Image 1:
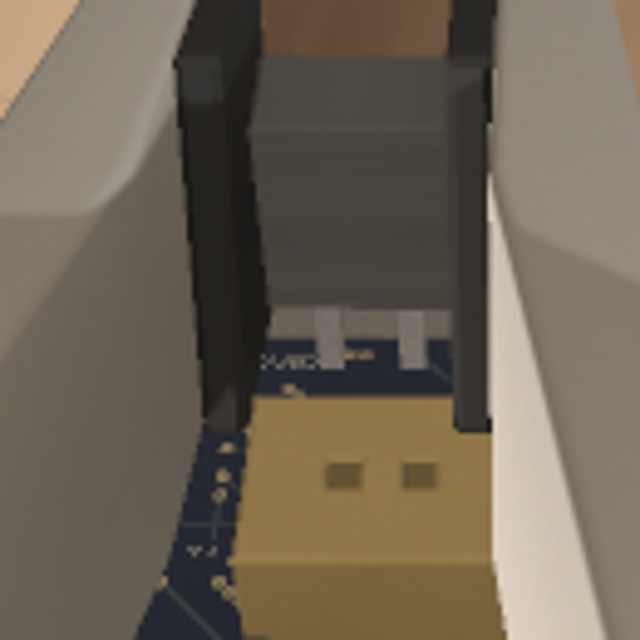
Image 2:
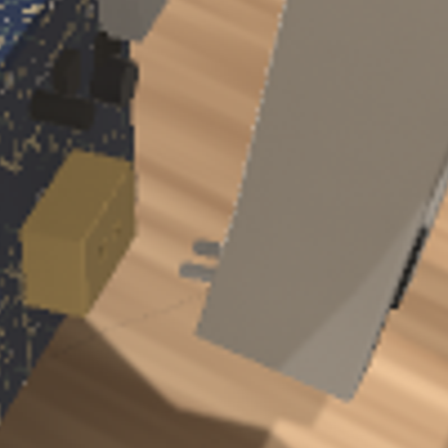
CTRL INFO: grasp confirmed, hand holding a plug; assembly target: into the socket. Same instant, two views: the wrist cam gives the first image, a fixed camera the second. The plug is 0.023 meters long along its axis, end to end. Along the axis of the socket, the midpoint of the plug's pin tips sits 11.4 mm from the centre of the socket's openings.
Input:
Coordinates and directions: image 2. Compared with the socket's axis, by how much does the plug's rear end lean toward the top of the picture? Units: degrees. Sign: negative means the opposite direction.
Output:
0.0
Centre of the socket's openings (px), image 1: (381, 473)
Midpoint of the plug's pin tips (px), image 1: (373, 360)
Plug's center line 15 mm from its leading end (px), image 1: (361, 194)
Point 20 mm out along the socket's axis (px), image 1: (366, 269)
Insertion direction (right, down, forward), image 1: [0.00, 0.76, 0.64]
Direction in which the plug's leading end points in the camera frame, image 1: [-0.01, 0.76, 0.65]
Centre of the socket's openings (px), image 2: (110, 239)
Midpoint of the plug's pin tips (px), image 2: (188, 257)
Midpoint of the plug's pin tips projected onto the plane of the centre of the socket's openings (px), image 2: (110, 240)
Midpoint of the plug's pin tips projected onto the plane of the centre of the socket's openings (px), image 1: (381, 471)
